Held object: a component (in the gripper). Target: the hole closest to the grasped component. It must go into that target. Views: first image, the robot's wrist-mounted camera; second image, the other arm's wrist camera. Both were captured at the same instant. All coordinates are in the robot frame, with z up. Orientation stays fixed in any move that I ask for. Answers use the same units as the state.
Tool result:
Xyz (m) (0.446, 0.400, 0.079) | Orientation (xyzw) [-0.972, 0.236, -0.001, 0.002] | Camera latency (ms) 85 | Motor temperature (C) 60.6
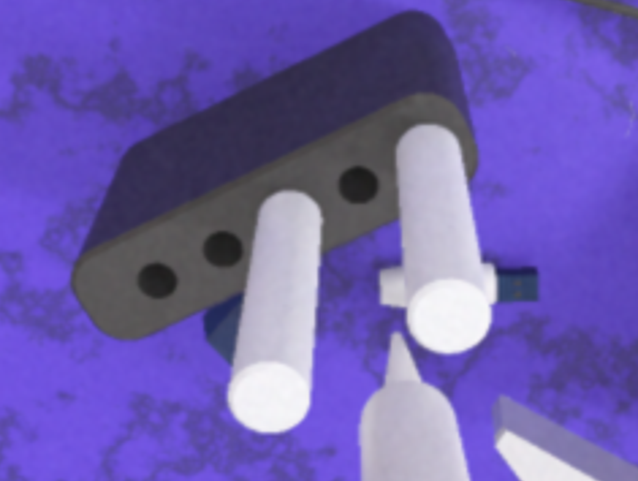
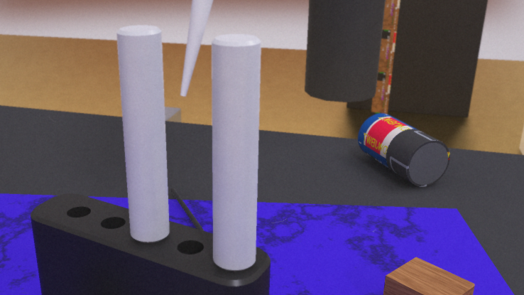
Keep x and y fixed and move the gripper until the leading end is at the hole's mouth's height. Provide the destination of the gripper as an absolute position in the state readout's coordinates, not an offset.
(0.446, 0.400, 0.024)
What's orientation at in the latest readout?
[-0.972, 0.236, -0.001, 0.002]
